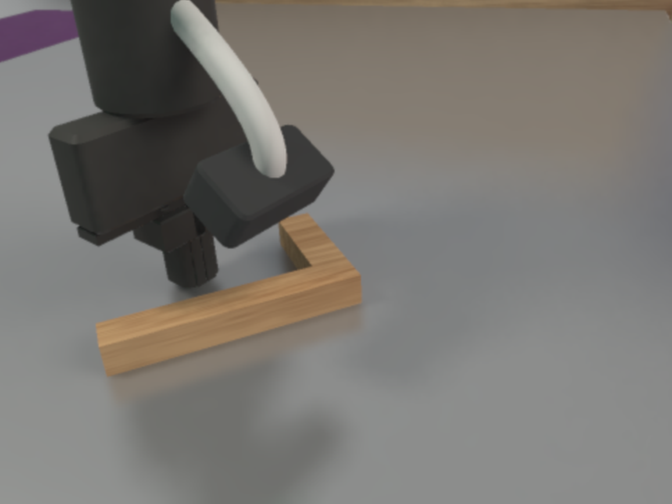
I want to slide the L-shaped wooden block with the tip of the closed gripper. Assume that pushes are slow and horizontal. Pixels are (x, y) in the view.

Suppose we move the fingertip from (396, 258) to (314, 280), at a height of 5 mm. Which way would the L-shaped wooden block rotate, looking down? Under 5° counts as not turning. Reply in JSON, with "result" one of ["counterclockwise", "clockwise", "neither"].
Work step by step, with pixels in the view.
In the view, it goes mostly left.
The center of mass is at (262, 291). Projected to the push's height, it's at (262, 296).
The push's line passes through the center of mass.
Pushing left, through the center of mass, slides it with almost no turn.
Answer: {"result": "neither"}
